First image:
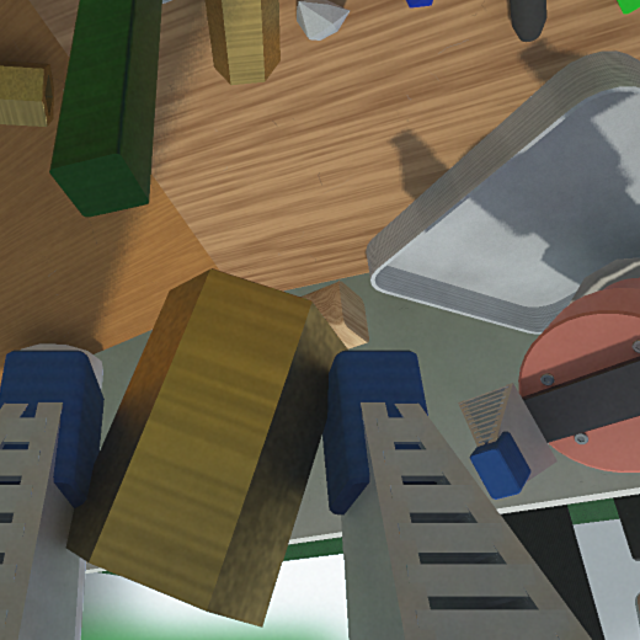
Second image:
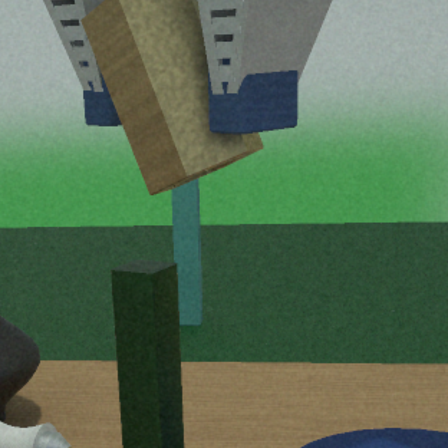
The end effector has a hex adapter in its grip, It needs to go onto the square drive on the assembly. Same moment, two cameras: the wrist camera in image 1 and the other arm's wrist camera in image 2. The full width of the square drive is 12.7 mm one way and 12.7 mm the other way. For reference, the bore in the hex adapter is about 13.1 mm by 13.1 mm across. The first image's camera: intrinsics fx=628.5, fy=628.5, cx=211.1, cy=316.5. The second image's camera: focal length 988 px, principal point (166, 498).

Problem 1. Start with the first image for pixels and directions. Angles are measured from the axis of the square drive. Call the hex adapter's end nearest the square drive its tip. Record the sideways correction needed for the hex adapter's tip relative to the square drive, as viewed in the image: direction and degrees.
Left, 19.8°
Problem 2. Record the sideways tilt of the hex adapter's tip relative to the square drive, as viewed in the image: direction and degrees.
Right, 19.8°
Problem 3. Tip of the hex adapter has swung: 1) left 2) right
2
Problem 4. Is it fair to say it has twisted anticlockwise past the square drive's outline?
No
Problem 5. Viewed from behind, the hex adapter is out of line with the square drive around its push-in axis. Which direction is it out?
Clockwise
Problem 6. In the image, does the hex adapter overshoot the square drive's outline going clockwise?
Yes.
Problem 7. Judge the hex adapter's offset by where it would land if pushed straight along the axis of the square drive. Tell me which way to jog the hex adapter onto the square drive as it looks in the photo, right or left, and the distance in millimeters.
Left, 25.2 millimeters
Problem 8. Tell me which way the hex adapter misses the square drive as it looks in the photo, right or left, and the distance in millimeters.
Right, 25.2 millimeters
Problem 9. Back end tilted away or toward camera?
away
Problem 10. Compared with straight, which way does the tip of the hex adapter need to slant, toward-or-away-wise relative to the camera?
Away from the camera
